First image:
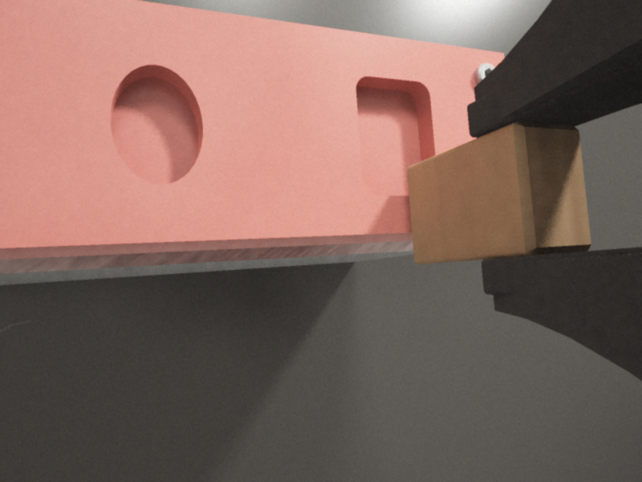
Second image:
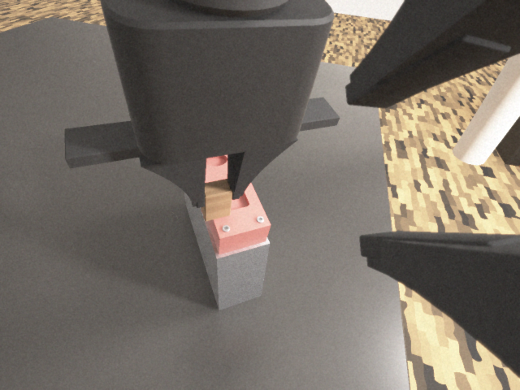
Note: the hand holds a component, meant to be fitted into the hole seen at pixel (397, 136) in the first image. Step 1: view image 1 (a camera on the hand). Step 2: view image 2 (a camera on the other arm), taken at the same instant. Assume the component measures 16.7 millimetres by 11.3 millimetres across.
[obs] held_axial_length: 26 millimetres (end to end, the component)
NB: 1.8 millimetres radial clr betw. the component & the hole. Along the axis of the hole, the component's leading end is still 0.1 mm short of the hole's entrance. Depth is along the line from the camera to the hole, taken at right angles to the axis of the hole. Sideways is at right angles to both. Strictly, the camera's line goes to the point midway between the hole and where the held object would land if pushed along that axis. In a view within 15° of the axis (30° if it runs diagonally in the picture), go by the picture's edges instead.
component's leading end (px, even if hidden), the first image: (434, 215)
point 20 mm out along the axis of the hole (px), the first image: (477, 94)
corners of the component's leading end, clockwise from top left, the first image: (408, 172), (453, 173), (460, 256), (415, 259)
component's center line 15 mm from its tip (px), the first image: (496, 201)
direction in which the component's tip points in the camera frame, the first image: [-0.39, 0.09, 0.92]
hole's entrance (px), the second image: (232, 200)
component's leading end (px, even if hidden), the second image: (215, 212)
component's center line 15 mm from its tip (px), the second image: (215, 198)
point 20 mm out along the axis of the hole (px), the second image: (234, 181)
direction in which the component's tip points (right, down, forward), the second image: [-0.13, 0.61, 0.78]
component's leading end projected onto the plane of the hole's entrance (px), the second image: (215, 212)
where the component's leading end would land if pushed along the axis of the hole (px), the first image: (434, 215)
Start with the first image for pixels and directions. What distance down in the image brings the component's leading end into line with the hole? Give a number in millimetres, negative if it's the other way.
-15.0
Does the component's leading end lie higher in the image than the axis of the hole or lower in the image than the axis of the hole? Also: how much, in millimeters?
15.0 mm lower
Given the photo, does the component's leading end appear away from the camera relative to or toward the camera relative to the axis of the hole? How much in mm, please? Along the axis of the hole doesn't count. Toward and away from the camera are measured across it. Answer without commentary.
1.6 mm away
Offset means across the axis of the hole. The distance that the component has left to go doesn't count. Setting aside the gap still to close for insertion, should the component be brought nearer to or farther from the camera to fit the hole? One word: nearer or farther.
nearer
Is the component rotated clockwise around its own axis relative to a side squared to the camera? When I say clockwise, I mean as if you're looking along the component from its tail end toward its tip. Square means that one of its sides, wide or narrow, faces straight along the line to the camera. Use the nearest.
yes
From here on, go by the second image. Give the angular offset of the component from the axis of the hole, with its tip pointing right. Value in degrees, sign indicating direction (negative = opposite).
0.0
